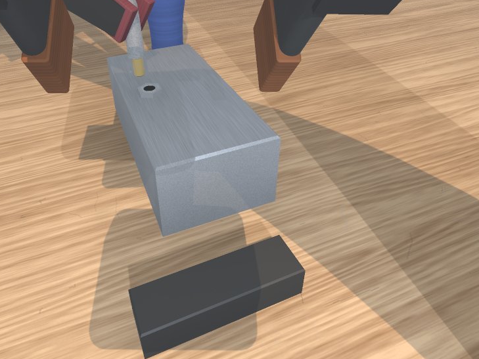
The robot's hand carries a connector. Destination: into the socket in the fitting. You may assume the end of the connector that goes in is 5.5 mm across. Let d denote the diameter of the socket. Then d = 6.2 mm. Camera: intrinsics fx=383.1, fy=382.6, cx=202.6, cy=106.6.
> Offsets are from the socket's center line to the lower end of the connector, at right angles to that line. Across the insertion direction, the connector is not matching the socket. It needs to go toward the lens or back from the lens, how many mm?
Toward the lens, 6.2 mm.

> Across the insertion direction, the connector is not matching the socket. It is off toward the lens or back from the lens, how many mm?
Back from the lens, 6.2 mm.

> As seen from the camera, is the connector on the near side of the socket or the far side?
far

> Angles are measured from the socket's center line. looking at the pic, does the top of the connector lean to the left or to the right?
left

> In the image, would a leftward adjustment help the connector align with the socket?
No

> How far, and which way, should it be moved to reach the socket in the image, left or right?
4.1 mm right

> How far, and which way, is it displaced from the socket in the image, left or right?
4.1 mm left
